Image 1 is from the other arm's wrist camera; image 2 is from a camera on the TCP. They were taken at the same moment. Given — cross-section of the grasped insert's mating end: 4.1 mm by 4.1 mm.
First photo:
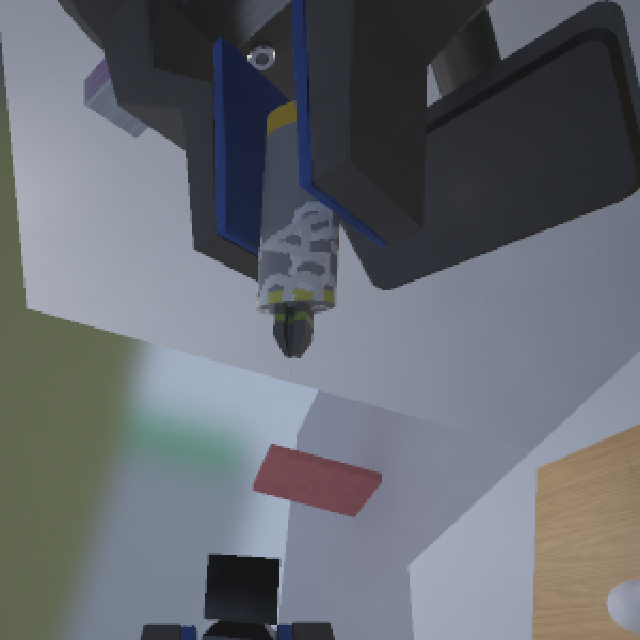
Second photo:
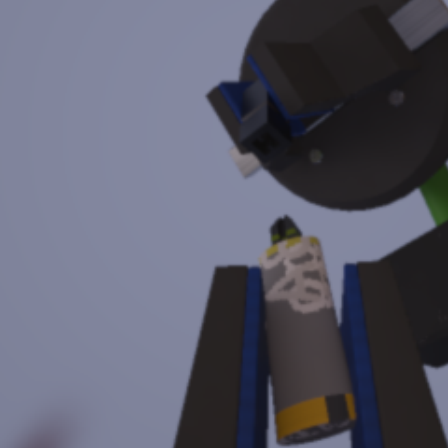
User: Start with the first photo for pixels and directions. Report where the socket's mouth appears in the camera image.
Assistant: [246, 555]
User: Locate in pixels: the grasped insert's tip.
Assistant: [292, 357]
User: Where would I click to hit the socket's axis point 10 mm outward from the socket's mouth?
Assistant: [251, 475]
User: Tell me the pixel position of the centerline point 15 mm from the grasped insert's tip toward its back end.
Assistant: [298, 242]
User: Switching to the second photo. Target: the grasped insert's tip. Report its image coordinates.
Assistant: [284, 218]
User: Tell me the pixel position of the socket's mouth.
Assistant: [266, 143]
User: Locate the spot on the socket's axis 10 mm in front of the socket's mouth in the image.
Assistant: [266, 173]
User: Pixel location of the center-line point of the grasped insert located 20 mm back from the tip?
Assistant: [302, 333]
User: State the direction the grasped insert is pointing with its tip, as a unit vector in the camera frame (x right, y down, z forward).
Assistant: [-0.13, -0.65, 0.75]
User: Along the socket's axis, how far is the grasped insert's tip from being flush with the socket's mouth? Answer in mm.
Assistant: 25.8 mm
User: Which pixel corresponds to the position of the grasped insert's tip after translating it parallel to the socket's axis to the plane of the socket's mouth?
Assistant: [279, 132]
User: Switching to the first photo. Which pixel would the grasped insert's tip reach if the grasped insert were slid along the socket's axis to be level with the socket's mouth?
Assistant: [281, 558]
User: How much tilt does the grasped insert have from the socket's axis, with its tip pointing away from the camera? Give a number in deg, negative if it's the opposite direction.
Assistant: 7.7
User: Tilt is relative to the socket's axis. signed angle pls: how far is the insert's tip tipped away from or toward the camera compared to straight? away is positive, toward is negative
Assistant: +7.7°
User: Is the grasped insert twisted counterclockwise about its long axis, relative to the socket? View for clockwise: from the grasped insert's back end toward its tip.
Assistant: No
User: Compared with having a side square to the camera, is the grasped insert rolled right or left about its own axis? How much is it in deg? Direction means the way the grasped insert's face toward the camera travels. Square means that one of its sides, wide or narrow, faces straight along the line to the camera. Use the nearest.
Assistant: Unclear from this view: somewhere between 39.0° left and 7.0° left. A closer look or another angle would help.
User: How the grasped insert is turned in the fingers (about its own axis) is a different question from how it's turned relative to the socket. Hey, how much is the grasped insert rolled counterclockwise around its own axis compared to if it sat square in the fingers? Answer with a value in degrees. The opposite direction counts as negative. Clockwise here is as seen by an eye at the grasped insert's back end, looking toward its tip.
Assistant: 21.2
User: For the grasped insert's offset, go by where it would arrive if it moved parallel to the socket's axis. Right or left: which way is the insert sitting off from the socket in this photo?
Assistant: right
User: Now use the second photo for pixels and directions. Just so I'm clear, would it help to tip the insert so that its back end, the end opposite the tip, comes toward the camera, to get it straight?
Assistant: Yes
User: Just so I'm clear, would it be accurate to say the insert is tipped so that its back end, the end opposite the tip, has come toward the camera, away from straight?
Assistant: No
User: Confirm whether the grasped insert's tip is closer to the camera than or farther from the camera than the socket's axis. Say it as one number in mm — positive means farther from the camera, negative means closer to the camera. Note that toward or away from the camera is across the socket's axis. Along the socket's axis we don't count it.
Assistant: -3.0
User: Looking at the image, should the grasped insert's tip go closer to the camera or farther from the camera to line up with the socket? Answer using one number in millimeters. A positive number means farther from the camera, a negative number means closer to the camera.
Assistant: 3.0
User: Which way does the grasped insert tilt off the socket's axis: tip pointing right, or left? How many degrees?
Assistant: 5.0° left
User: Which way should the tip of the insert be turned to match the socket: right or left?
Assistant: Right
